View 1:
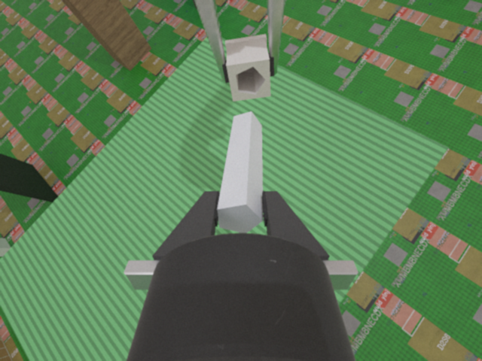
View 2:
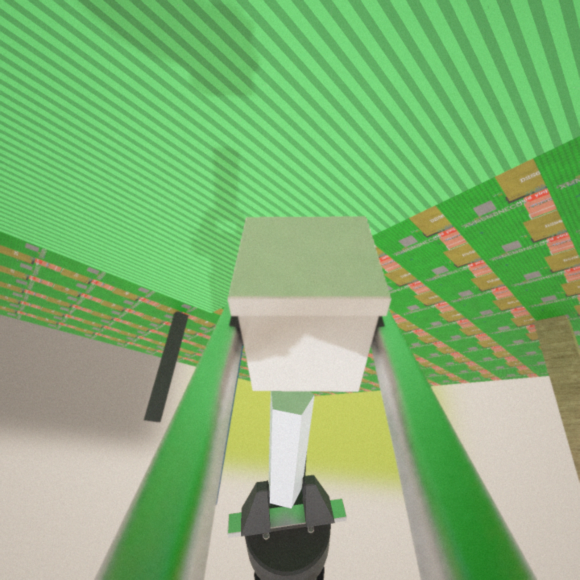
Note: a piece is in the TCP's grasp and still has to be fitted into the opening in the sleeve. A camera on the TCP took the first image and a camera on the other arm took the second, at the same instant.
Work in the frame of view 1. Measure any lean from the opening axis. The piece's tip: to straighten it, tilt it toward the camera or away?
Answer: Toward, by 11°.
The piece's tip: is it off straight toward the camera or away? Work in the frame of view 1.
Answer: Away, by 11°.
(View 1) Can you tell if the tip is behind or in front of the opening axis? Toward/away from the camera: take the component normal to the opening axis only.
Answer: Behind
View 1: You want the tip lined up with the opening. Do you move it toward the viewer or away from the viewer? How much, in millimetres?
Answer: Toward, 7.9 mm
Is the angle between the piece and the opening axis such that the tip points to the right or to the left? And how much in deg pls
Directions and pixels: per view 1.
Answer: Right, 4 degrees
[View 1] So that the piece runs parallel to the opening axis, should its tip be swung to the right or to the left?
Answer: Left
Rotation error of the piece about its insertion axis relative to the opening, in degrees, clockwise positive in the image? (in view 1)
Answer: +7
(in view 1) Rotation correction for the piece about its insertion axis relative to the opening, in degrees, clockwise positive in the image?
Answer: -7
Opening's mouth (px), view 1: (249, 81)
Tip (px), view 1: (246, 125)
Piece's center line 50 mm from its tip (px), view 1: (243, 159)
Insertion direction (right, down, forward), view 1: [-0.03, -0.80, 0.60]
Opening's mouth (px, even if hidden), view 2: (304, 349)
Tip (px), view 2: (291, 396)
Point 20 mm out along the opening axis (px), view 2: (303, 375)
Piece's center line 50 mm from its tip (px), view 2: (287, 448)
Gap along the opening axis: 54.4 mm
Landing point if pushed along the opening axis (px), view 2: (289, 335)
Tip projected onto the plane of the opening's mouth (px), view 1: (244, 89)
